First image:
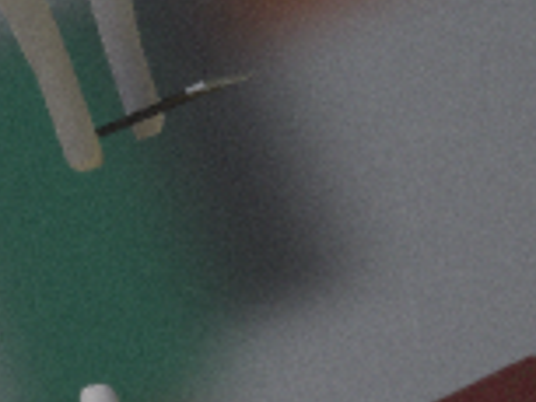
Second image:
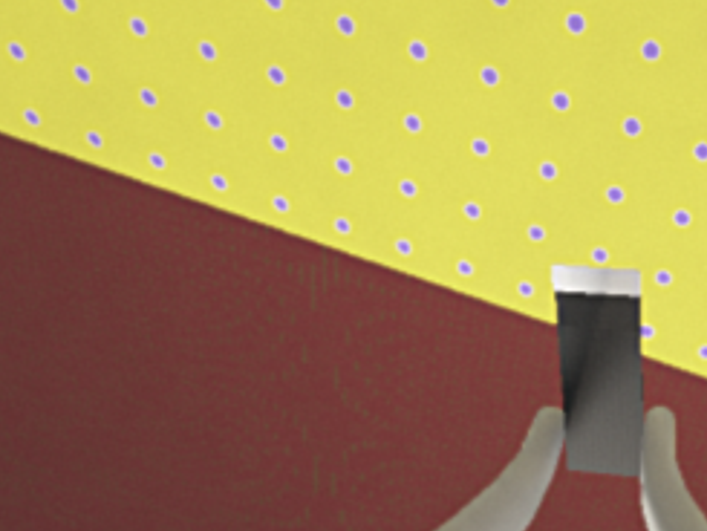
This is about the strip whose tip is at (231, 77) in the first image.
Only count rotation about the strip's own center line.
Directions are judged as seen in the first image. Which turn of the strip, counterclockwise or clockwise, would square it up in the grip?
Counterclockwise
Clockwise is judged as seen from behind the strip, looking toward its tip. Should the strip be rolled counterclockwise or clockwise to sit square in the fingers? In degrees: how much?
10° clockwise
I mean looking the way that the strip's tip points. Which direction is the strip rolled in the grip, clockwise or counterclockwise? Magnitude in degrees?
10° counterclockwise
